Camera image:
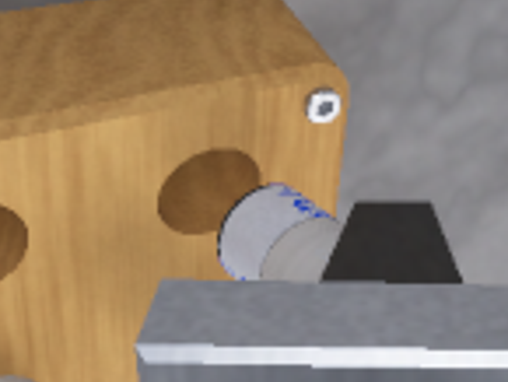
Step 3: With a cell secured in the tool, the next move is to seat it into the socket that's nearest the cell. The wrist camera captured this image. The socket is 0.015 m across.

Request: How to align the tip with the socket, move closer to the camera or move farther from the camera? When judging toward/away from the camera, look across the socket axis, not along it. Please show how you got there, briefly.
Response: Tip at (262, 231), socket at (210, 192)
Gap along the axis ≈ 8.0 mm
Pushed straight in, it lands at (240, 195)
Its miss has a component of 18.0 px farther from the camera
Scale that way ≈ 5.08 px/mm
Offset = 18.0 / 5.08 = 3.5 mm
Answer: Closer

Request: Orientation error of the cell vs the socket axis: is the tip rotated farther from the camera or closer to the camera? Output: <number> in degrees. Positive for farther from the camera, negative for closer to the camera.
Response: 9

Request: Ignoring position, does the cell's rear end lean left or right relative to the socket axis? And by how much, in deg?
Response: Right, 12 degrees

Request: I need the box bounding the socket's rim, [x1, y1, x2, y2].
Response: [157, 148, 260, 234]

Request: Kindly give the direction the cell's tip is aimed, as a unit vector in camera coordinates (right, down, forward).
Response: [-0.61, -0.33, 0.72]

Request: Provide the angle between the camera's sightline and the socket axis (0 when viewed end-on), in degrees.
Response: 44 degrees

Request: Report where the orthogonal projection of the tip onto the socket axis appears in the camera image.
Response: (231, 229)

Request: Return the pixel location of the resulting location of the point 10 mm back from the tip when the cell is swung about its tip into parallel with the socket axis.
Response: (292, 279)
